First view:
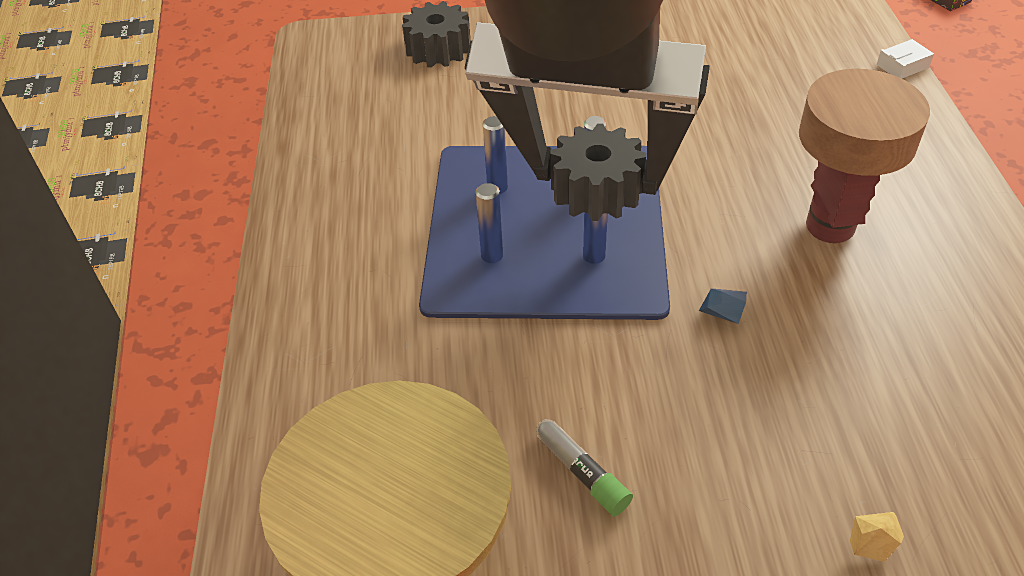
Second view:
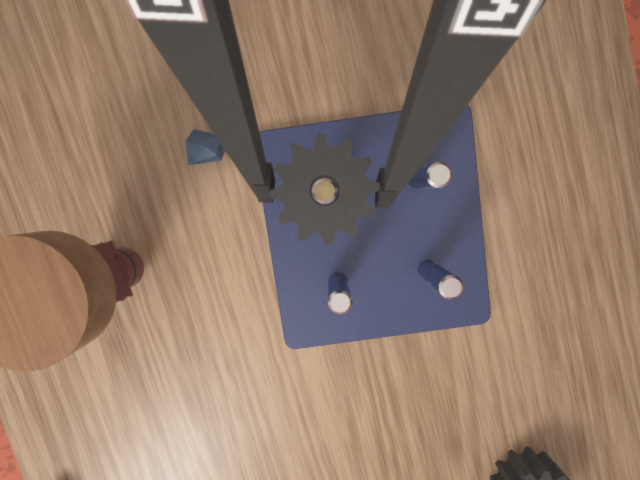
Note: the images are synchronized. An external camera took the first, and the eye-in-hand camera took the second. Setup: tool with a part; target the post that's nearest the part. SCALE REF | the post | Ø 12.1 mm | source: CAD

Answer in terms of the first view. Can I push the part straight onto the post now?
Yes. It's lined up and straight, so guide it straight on.
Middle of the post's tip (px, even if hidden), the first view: [597, 189]
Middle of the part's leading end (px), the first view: [597, 189]
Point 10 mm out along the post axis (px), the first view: [597, 174]
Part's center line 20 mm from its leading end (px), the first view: [597, 158]
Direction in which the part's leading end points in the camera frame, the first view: [0.05, 0.67, 0.74]
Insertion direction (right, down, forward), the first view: [0.04, 0.67, 0.74]
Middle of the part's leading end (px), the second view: [324, 191]
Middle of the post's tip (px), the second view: [324, 191]
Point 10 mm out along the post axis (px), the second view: [324, 190]
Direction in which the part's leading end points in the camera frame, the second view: [-0.01, -0.12, 0.99]
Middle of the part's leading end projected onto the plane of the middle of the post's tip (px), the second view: [324, 191]
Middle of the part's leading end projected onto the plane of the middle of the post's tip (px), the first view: [597, 189]
